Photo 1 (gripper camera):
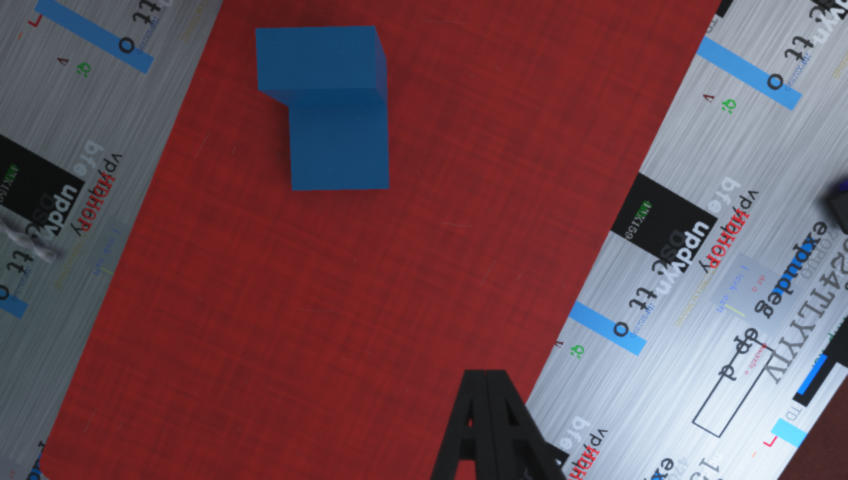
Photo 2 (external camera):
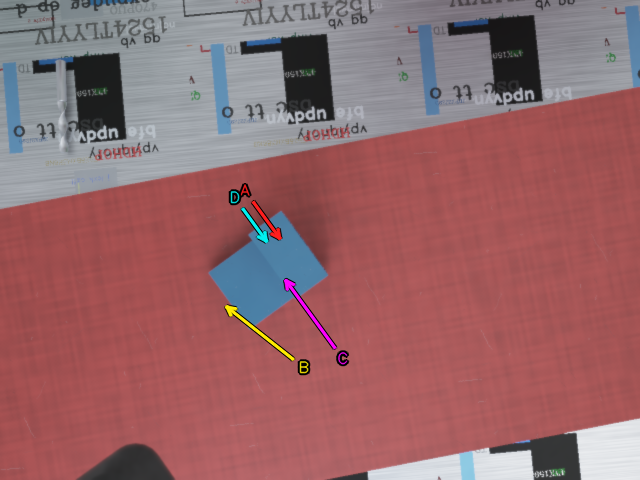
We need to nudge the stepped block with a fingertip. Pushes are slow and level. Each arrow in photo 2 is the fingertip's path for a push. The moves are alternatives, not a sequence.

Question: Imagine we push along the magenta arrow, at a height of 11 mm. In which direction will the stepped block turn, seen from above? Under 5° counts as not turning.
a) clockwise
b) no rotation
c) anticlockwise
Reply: a

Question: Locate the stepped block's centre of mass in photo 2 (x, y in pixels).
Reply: [281, 262]

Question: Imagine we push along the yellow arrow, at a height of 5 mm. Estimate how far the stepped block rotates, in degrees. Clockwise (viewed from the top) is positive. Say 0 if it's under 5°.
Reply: 26
